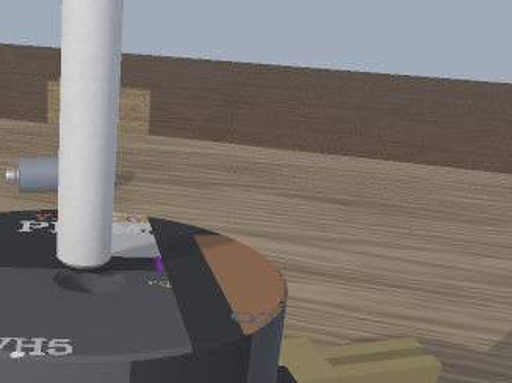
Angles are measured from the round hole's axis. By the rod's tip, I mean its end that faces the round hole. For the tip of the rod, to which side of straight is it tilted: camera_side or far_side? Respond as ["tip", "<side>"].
["tip", "far_side"]
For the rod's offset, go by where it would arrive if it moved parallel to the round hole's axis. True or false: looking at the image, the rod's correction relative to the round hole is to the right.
True
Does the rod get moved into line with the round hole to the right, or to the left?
right
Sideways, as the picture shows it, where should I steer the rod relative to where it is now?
Further right
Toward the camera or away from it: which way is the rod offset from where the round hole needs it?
Away
